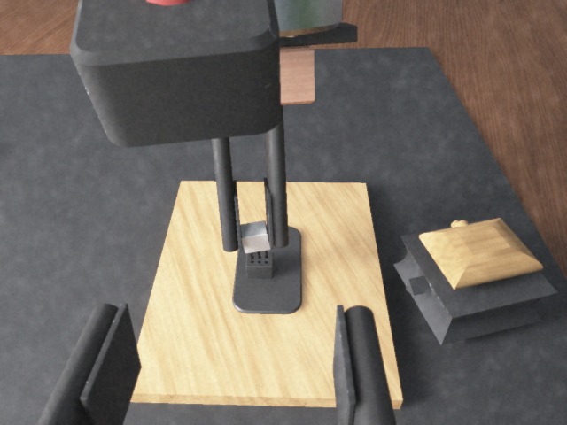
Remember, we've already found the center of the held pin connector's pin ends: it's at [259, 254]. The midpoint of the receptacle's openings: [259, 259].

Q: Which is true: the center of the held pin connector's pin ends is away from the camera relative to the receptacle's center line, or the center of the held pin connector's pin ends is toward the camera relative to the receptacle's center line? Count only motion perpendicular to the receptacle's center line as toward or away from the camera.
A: toward

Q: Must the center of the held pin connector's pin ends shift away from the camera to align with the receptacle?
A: yes

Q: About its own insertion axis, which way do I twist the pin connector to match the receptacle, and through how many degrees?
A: Clockwise, through 8 degrees.

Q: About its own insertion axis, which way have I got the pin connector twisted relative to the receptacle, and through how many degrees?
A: Counterclockwise, through 8 degrees.

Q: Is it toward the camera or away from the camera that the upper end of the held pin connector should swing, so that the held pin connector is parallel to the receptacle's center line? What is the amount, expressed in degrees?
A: 8° away

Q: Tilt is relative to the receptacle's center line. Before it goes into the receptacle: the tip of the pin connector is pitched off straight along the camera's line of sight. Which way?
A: Away from the lens

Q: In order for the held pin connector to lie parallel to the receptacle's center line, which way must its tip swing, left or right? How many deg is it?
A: 6° left

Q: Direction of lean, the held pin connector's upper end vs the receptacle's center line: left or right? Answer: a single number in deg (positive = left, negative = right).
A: 6
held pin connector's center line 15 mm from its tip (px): [255, 236]
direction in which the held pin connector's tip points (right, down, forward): [0.12, 0.63, 0.77]
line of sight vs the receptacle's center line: 42°
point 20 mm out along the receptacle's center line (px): [258, 230]
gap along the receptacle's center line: 11.2 mm
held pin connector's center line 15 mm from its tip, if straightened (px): [258, 232]
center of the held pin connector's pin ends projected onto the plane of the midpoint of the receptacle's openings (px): [260, 270]
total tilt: 10°
